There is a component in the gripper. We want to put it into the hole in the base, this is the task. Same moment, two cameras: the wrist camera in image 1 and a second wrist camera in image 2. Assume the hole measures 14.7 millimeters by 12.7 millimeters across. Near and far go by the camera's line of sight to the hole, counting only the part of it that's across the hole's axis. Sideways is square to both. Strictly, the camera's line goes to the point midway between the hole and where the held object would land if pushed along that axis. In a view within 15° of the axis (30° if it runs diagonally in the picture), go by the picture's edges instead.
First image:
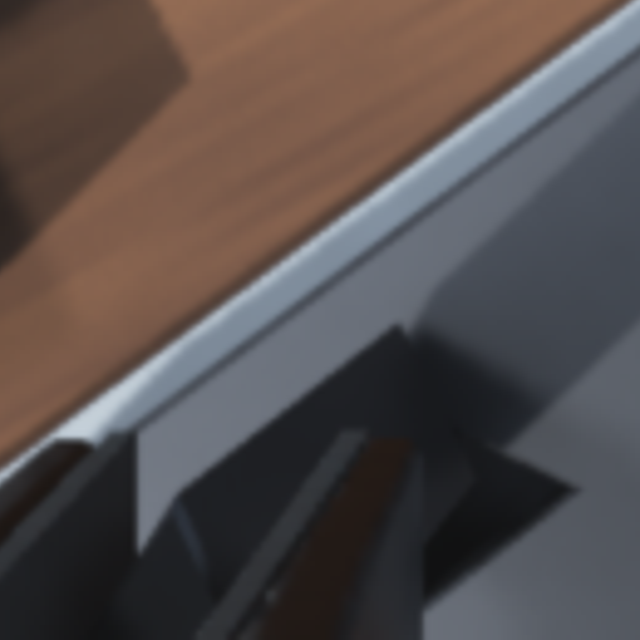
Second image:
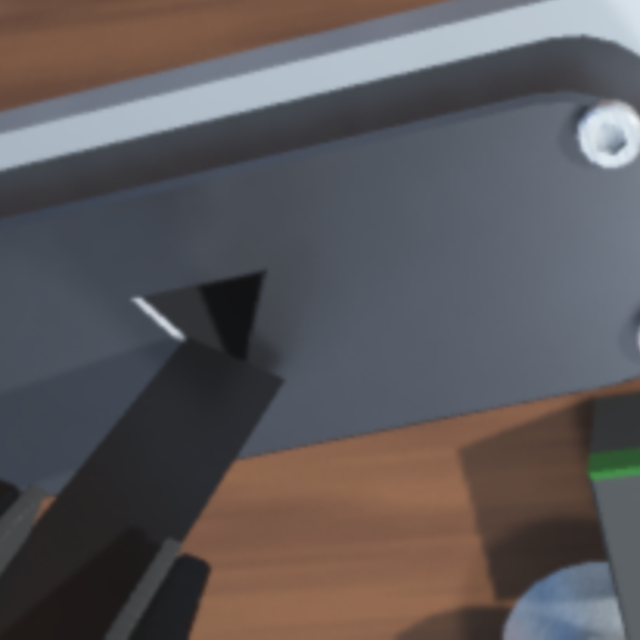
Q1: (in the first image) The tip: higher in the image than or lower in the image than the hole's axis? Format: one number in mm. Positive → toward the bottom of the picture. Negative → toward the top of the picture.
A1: -5.4
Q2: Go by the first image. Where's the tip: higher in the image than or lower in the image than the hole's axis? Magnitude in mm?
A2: 5.4 mm higher
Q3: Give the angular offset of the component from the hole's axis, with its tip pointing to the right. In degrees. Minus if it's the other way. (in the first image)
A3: -3
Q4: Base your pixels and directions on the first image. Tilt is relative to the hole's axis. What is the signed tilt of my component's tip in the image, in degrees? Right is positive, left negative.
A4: -3°
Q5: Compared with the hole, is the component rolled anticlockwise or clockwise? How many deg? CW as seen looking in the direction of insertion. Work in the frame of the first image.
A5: 37° clockwise
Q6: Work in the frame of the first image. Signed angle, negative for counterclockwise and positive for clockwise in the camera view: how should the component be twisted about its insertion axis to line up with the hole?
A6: -37°
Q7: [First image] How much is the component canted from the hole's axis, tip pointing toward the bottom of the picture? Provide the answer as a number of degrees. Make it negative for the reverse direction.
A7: -1
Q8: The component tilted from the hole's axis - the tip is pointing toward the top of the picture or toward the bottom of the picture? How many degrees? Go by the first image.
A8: 1° up
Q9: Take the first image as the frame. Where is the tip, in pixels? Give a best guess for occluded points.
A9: (393, 425)
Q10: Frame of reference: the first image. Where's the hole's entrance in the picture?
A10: (451, 504)
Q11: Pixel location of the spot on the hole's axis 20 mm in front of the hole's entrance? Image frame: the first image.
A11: (356, 596)
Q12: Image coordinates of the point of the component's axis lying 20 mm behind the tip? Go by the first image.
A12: (306, 508)
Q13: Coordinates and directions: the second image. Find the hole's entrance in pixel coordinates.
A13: (212, 321)
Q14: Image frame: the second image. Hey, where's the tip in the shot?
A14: (228, 381)
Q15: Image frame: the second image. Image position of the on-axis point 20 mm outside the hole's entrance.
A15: (136, 436)
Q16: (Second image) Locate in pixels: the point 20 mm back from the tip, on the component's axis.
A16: (144, 500)
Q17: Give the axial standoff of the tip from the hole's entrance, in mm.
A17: 1.4
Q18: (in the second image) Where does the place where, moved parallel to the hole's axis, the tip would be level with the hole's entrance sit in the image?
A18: (232, 374)
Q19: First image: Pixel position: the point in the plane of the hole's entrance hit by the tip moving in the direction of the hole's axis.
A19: (399, 420)
